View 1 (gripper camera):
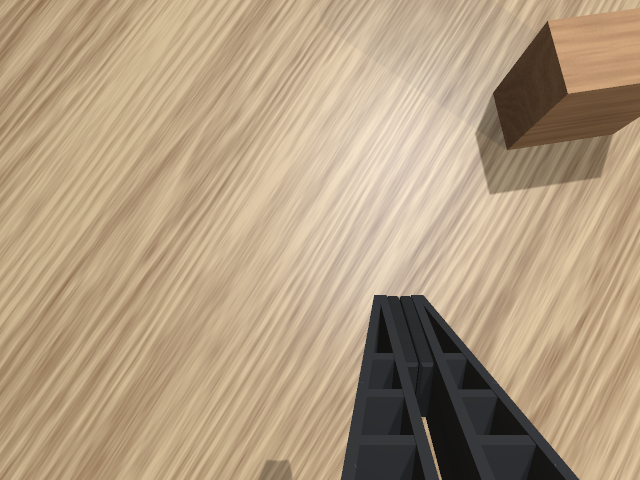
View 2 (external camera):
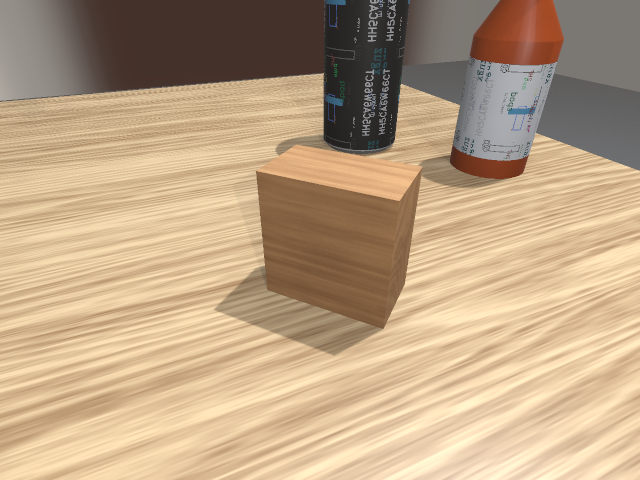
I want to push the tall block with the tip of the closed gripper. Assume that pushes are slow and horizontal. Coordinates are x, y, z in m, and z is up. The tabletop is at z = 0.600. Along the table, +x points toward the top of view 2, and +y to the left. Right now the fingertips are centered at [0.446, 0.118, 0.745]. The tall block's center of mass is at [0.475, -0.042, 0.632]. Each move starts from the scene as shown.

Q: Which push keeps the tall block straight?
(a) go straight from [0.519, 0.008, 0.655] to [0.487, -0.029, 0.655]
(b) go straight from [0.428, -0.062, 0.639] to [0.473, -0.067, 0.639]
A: (a)

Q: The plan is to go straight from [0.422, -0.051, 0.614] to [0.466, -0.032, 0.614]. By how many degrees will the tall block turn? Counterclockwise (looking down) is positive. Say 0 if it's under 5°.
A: -11

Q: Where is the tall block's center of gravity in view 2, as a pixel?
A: [338, 233]

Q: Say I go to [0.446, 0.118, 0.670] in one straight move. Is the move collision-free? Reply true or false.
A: true

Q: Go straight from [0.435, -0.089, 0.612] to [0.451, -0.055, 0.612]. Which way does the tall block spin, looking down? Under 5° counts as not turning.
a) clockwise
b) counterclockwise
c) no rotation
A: a

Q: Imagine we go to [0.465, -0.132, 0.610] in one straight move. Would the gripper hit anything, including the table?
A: Yes
